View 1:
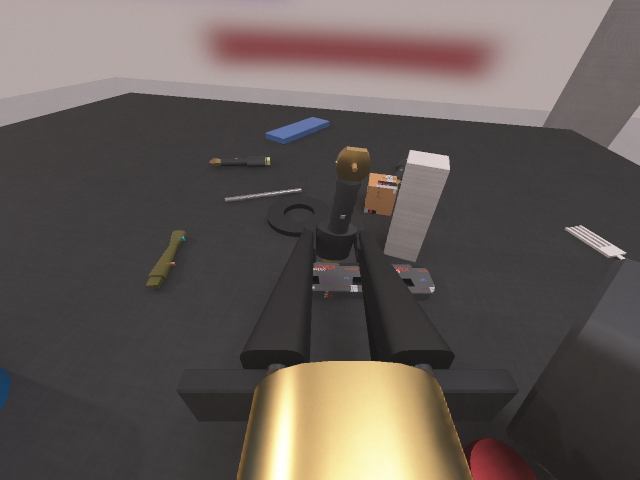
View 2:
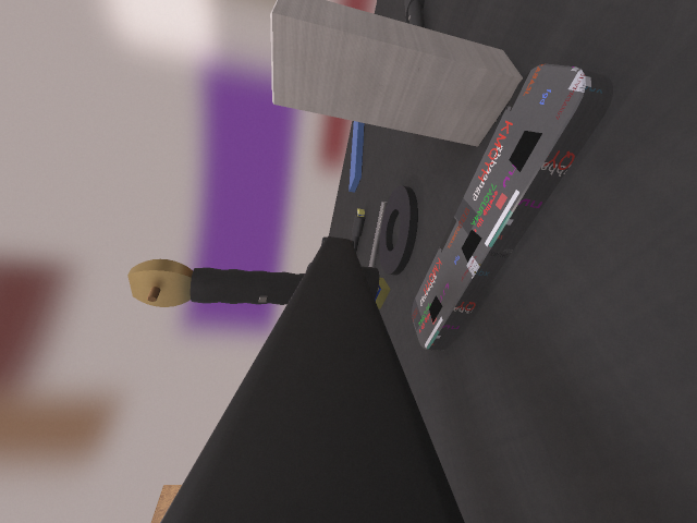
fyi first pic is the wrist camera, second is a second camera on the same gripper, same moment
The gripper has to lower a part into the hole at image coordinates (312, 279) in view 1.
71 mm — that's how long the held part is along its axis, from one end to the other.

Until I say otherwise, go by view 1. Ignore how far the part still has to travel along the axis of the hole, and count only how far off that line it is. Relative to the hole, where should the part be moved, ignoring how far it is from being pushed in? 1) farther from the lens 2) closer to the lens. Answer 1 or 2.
1

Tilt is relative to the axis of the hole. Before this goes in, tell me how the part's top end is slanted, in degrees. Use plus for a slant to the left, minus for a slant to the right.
-5.0°

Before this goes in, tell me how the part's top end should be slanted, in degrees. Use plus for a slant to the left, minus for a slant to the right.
+5.0°

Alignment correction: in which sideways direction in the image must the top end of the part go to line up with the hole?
Left

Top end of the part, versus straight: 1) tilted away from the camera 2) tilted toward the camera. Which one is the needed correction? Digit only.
1

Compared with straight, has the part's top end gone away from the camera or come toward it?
Toward

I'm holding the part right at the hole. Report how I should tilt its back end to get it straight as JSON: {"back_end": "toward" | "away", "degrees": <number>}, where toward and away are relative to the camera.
{"back_end": "away", "degrees": 9.1}

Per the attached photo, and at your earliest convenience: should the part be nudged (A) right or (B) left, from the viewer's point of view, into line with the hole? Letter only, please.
B
